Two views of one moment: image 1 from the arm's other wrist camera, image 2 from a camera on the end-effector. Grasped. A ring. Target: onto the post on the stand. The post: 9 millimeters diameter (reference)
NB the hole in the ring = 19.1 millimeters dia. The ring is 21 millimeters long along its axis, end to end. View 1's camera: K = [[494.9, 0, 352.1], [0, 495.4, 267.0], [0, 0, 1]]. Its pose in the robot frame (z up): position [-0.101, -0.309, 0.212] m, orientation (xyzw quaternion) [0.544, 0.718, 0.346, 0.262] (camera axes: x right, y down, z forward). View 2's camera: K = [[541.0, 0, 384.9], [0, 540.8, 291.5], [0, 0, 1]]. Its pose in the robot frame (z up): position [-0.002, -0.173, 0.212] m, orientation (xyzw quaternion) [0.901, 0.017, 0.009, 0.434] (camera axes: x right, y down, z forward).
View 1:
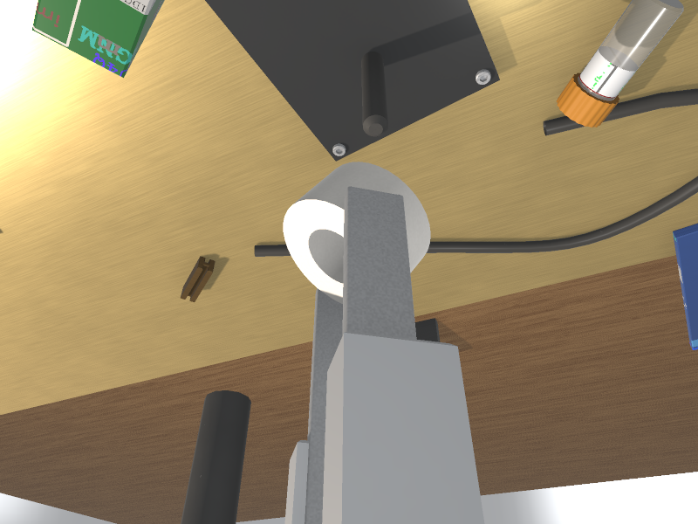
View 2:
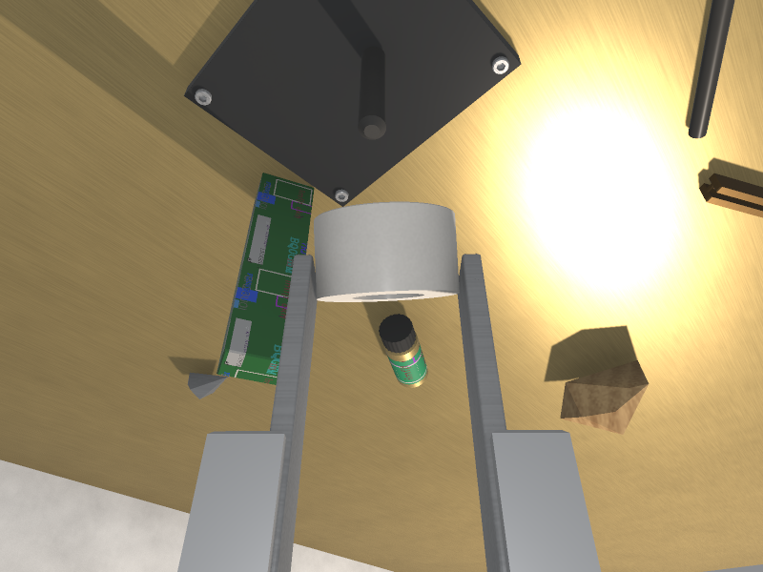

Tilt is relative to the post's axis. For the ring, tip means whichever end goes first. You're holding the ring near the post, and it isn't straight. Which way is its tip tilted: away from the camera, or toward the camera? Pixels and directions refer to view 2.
toward

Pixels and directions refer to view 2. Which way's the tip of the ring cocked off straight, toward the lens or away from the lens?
Toward

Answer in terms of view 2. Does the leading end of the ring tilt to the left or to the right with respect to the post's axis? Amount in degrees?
3 degrees left

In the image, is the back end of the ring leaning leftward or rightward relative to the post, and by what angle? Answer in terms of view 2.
Rightward, 3°
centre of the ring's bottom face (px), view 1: (375, 217)
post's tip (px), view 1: (375, 129)
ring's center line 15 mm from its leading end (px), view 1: (347, 245)
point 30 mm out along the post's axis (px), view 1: (378, 188)
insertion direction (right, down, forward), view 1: [0.00, -0.78, 0.62]
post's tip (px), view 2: (371, 131)
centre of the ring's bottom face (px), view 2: (384, 218)
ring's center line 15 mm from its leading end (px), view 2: (387, 274)
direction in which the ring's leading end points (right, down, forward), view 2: [-0.05, -1.00, 0.08]
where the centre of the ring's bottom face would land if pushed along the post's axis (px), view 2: (384, 132)
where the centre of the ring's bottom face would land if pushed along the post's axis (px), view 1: (372, 138)

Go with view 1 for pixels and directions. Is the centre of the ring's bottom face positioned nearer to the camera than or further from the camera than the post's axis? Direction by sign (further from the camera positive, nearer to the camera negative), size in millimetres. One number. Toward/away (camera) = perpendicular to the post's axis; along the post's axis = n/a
4

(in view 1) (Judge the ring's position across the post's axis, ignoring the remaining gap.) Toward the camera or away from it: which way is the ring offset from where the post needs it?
Away

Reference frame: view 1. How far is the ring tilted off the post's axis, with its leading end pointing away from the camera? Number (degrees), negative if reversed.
9

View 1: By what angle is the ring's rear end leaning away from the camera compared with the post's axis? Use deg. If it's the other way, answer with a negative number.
-9

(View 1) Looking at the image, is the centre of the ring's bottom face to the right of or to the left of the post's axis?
left

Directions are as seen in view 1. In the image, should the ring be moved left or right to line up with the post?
Right
